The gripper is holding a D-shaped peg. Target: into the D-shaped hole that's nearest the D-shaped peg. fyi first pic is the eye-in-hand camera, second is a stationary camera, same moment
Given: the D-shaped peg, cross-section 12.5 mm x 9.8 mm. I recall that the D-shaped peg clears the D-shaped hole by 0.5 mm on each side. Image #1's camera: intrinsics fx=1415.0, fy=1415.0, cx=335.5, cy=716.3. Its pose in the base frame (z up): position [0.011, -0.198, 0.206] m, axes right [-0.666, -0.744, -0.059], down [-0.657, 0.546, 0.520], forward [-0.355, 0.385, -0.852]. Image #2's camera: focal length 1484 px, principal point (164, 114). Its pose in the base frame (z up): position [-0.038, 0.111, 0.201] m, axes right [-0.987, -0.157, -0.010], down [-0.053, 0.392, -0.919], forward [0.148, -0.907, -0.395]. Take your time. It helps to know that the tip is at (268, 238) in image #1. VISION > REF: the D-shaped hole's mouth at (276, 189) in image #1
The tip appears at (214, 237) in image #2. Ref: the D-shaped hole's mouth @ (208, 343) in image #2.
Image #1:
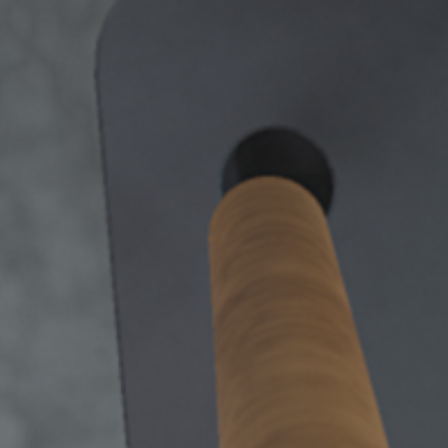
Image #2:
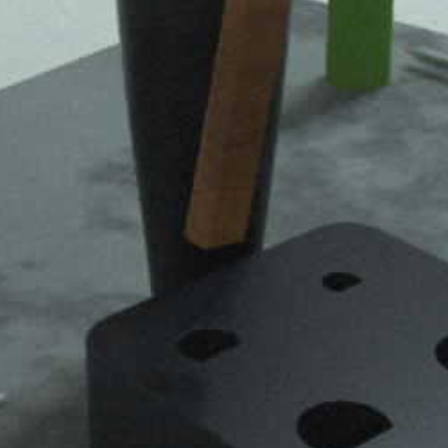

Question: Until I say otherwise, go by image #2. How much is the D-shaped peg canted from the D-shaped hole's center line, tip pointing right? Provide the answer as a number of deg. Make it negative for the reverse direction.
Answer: -9.4
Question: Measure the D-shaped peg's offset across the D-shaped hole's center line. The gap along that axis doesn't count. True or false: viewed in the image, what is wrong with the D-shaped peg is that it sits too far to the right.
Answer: True
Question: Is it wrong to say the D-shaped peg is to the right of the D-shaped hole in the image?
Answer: No
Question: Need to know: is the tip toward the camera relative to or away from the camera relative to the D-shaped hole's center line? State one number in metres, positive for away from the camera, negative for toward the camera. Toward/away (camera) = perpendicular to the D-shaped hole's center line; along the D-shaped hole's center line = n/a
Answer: 0.0010
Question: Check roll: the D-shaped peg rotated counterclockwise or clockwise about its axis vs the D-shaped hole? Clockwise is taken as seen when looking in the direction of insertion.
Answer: clockwise
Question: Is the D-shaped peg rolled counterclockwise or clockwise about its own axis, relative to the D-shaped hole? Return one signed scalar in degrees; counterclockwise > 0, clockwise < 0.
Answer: -2.2
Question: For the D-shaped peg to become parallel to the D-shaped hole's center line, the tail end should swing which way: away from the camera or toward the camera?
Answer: toward
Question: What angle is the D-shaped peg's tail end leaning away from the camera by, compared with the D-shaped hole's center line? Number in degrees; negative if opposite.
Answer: 2.2
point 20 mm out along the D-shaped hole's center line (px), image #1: (259, 227)
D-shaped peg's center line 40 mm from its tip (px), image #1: (293, 390)
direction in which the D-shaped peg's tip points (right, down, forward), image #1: [-0.09, -0.58, 0.81]
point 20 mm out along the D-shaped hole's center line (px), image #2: (209, 261)
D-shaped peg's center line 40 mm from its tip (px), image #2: (247, 58)
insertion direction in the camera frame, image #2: [0.01, 0.92, 0.40]
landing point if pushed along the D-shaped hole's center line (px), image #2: (214, 340)
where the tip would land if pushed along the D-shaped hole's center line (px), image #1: (289, 189)
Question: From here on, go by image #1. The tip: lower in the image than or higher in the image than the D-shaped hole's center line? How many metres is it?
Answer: 0.0000 m
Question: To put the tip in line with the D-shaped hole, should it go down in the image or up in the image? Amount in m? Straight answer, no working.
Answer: 0.0000 m
